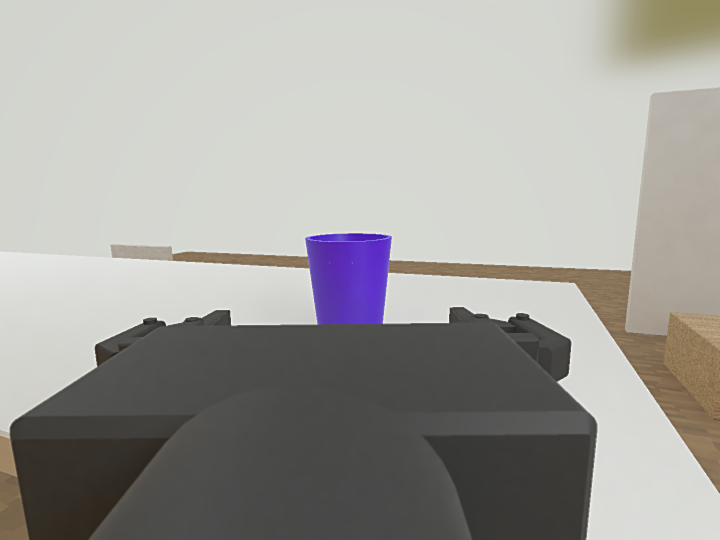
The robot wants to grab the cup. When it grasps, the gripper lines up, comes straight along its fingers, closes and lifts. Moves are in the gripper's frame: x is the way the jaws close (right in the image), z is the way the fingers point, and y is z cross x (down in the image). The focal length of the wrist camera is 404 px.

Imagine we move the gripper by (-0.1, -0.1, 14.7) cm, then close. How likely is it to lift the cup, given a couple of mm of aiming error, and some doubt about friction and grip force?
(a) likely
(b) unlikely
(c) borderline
b

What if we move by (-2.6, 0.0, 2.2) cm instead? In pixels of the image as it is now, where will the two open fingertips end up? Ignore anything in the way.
(191, 306) and (383, 304)

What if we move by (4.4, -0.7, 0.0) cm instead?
(336, 303) and (557, 301)
